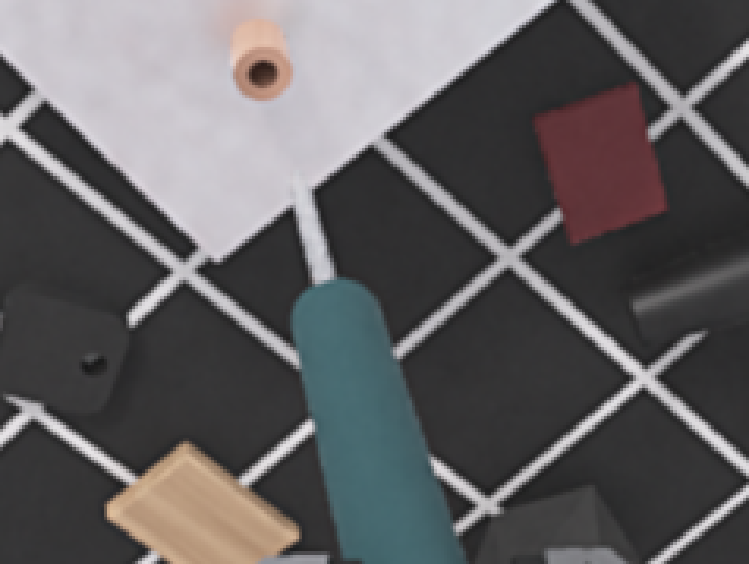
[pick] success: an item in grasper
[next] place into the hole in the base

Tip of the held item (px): (294, 170)
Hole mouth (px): (262, 74)
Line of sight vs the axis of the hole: 25 degrees
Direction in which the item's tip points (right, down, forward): [-0.18, -0.31, 0.94]
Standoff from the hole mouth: 19 mm
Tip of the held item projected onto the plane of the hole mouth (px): (279, 90)
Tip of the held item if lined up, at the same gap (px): (276, 153)
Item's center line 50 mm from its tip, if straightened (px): (356, 487)
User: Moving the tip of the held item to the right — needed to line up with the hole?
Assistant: No
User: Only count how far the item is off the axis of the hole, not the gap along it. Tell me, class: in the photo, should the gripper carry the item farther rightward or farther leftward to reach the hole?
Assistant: It should carry it farther leftward.
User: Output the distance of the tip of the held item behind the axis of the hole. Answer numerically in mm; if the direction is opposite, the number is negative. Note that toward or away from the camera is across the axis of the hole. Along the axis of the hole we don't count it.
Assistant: 2
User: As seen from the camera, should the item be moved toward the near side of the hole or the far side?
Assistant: near
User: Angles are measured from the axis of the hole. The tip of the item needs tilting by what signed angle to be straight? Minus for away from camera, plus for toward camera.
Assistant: +7°
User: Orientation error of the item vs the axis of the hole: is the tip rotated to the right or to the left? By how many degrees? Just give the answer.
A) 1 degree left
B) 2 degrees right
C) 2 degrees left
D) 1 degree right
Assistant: C
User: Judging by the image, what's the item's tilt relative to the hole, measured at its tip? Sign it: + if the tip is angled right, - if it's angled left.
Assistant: -2°
